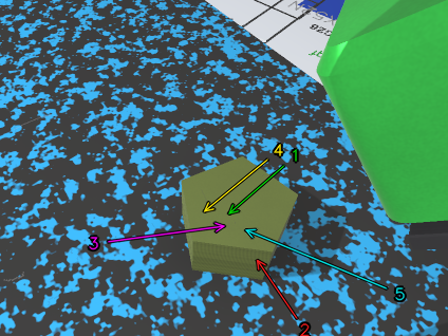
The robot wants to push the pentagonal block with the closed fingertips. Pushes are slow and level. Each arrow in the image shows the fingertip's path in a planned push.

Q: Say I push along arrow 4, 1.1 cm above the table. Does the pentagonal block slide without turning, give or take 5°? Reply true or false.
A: false
